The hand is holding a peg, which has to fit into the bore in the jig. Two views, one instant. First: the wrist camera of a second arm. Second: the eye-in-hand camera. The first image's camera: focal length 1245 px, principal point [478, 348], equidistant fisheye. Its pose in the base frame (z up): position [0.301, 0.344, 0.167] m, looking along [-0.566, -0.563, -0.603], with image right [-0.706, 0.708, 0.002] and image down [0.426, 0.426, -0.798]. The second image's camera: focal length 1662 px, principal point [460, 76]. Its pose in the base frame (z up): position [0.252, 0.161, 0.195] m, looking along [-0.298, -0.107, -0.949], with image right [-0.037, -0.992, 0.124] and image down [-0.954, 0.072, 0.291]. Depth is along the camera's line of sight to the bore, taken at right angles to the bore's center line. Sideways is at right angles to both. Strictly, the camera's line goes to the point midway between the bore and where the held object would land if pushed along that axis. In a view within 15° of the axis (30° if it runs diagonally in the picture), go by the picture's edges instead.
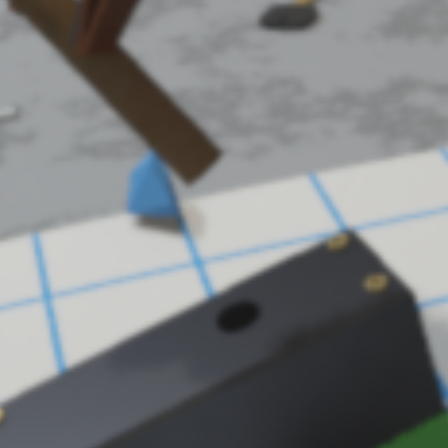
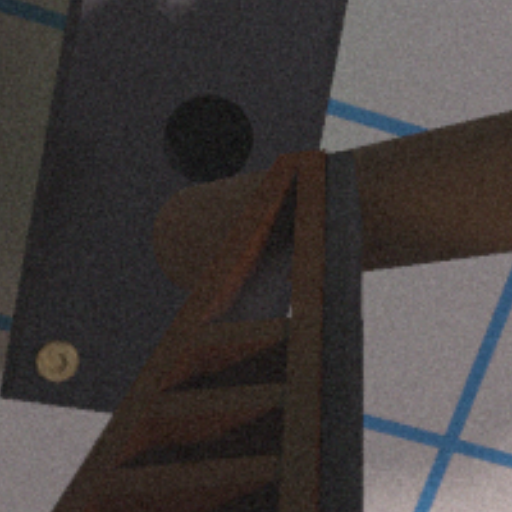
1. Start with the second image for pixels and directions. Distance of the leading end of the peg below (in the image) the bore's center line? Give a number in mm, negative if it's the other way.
4.0
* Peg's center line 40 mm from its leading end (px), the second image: [484, 186]
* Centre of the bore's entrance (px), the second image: [208, 139]
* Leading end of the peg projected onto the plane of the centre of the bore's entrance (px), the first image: [257, 308]
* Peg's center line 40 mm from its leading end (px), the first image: [56, 13]
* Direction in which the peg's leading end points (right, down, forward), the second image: [-0.61, 0.17, 0.78]
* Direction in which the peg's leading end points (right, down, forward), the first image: [0.63, 0.68, 0.37]
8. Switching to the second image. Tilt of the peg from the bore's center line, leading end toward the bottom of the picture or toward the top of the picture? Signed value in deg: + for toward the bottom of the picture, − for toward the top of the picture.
14
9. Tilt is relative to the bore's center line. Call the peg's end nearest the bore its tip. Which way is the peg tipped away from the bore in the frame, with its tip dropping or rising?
dropping
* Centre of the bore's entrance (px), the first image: [238, 316]
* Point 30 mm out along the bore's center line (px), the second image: [213, 185]
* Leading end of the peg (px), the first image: [205, 169]
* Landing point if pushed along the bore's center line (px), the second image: [197, 176]
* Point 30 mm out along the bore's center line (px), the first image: [191, 197]
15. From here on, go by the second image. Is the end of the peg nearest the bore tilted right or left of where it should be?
left
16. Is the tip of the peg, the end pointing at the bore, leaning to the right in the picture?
No
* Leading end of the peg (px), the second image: [200, 239]
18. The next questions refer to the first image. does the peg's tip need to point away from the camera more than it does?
yes
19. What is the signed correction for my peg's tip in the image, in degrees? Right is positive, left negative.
-23°
